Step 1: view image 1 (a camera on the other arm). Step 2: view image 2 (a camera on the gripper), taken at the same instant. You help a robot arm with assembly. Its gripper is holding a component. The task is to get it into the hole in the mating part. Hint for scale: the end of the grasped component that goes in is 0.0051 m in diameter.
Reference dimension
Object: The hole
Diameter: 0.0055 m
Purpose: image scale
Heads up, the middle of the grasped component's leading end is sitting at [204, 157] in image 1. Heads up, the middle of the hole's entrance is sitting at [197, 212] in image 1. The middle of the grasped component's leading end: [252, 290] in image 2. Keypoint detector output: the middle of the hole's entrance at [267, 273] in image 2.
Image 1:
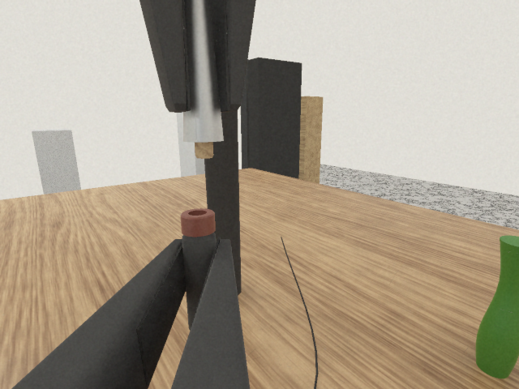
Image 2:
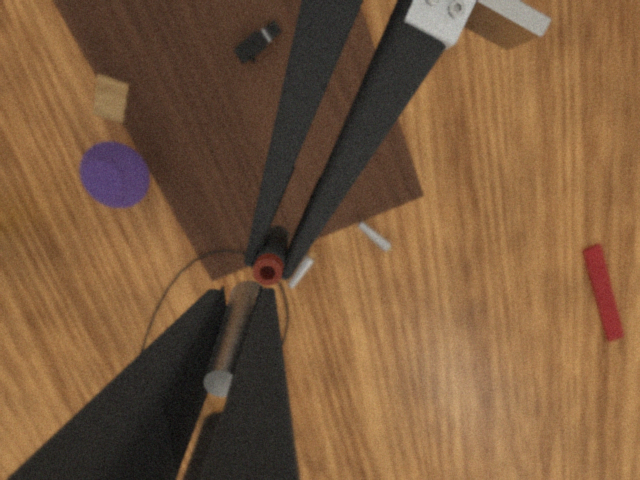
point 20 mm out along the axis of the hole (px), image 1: [193, 145]
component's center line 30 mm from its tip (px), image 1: [198, 43]
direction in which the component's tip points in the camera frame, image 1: [0.01, 0.97, 0.23]
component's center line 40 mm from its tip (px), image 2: [220, 383]
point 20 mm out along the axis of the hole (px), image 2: [259, 301]
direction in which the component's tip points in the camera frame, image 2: [-0.01, -0.34, 0.94]
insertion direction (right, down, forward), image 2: [-0.01, -0.34, 0.94]
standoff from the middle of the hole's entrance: 16.6 mm
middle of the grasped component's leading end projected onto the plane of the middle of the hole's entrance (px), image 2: [259, 267]
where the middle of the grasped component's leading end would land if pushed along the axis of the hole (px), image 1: [207, 213]

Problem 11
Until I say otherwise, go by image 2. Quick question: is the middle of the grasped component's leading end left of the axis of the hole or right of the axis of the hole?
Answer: left

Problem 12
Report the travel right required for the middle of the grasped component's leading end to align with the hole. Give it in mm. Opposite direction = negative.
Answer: 3.0

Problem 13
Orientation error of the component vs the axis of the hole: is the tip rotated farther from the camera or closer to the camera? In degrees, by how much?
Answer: 0 degrees

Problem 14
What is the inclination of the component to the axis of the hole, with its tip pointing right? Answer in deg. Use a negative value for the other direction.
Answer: 0

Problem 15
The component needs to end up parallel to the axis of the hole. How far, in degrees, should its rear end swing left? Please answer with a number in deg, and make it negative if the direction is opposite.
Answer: 0

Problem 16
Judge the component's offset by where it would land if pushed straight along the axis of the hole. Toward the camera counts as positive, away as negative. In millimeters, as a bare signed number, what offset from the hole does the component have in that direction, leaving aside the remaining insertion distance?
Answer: 1.2

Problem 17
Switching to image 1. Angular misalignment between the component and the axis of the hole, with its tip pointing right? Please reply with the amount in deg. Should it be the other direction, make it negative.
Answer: 0
